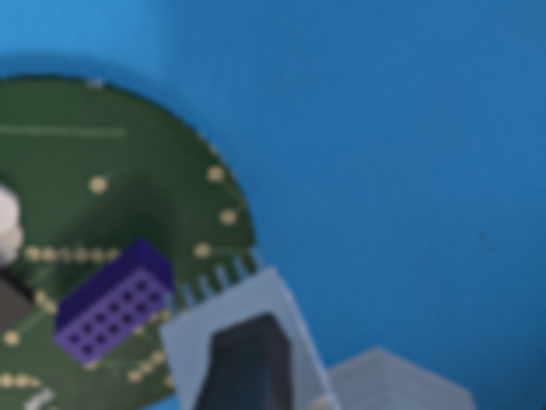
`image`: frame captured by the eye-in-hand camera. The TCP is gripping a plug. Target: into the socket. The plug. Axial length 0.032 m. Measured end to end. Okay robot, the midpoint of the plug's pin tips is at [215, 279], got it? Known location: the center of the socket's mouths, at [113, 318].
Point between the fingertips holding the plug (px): [276, 380]
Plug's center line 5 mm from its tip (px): [223, 302]
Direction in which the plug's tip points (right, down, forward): [-0.24, -0.60, 0.76]
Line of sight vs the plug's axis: 37.4°
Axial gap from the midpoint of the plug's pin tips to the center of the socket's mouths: 5.7 mm
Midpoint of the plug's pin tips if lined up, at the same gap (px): [113, 343]
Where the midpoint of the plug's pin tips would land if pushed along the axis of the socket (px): [212, 256]
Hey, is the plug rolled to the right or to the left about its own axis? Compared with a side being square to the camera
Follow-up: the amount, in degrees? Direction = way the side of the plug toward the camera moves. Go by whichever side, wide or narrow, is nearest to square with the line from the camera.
Left, 11.5°
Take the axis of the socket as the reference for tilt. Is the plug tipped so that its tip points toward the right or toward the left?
Its tip points toward the left.
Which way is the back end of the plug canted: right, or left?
It's canted right.
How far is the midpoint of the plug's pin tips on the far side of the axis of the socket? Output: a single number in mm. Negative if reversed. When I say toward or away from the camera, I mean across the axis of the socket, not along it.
-9.5
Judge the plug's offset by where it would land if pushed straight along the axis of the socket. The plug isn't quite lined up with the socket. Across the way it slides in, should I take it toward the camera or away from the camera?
away
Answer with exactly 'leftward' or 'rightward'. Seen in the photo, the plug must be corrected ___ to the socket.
leftward
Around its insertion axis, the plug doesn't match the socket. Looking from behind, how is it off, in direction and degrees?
Clockwise by 14.3°
